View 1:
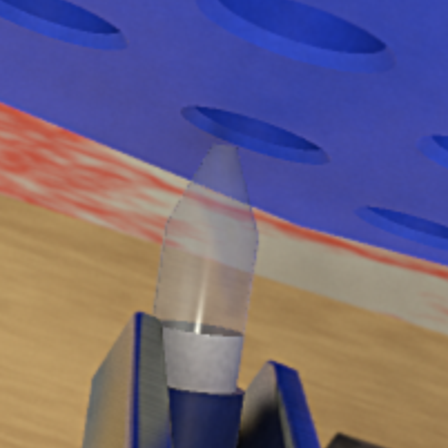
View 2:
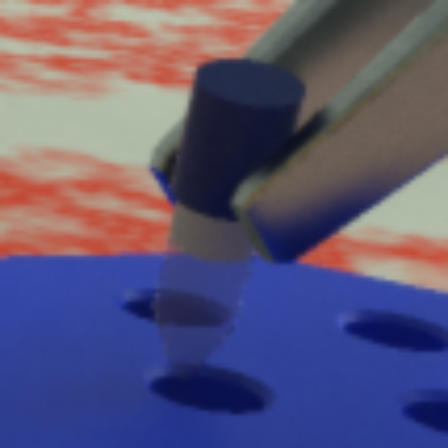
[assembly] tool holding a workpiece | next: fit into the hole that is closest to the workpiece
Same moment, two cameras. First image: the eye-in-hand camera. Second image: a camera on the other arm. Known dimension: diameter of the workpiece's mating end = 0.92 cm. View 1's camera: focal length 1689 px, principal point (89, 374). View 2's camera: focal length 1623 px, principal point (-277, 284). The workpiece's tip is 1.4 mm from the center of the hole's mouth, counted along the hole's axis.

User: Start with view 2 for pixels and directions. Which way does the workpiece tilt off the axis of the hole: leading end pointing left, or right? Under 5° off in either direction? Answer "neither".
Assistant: neither
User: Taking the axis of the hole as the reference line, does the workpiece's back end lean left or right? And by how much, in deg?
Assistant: right, 3°
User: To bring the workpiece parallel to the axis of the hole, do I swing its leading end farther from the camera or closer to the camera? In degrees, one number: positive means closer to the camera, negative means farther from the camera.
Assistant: 15
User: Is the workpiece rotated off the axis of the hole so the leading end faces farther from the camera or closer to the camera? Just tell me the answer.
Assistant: farther
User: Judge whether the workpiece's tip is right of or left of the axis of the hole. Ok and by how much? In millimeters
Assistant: left, 3 mm
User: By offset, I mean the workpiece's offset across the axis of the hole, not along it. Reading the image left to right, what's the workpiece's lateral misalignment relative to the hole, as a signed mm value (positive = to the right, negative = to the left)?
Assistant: -3 mm
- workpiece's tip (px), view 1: (224, 145)
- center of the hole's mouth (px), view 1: (255, 136)
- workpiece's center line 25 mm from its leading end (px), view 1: (187, 398)
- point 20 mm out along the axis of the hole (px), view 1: (186, 334)
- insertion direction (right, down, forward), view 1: [0.33, -0.94, 0.03]
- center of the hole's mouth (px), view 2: (208, 387)
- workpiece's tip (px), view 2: (180, 372)
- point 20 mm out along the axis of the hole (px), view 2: (237, 219)
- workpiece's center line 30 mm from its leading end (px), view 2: (236, 141)
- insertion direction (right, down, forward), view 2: [-0.07, 0.95, 0.32]
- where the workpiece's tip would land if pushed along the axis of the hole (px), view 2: (179, 383)
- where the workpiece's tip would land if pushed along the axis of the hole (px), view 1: (229, 131)
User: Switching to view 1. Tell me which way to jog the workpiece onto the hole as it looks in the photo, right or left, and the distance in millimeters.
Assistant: Right, 2 millimeters
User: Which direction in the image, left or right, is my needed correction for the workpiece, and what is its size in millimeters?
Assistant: Right, 2 mm
